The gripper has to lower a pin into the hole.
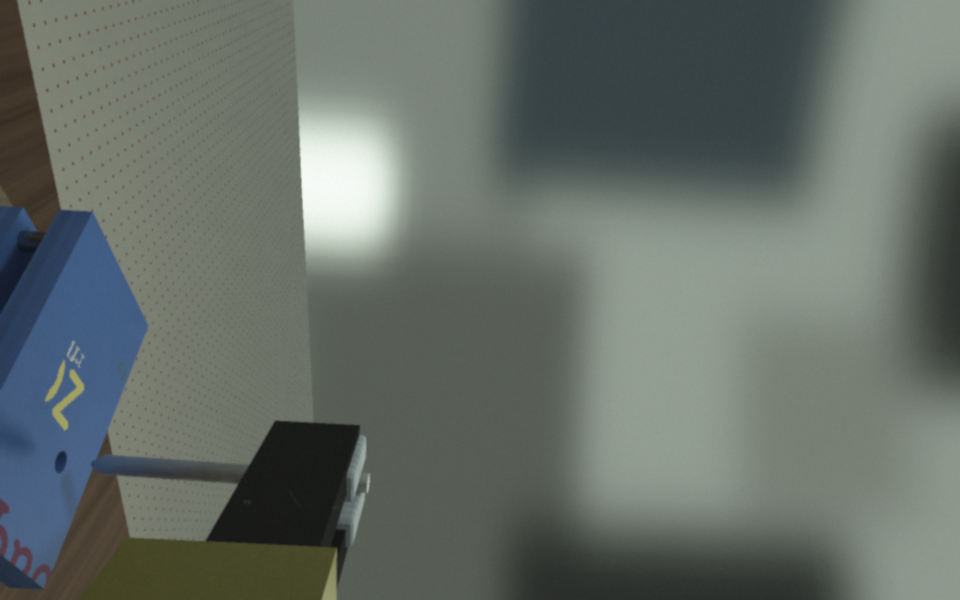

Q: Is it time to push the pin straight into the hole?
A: Yes. It's lined up and straight, so slide it straight in.
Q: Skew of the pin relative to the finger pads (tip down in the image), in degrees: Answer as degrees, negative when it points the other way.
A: -1
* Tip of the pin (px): (92, 463)
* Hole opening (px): (61, 462)
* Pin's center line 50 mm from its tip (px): (320, 479)
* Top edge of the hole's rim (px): (63, 451)
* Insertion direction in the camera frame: [-1.00, -0.06, -0.03]
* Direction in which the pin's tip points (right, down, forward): [-1.00, -0.08, -0.04]
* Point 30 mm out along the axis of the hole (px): (198, 469)
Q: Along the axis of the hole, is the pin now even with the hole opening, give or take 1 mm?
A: No
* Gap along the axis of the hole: 7 mm
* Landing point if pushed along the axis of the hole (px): (61, 462)
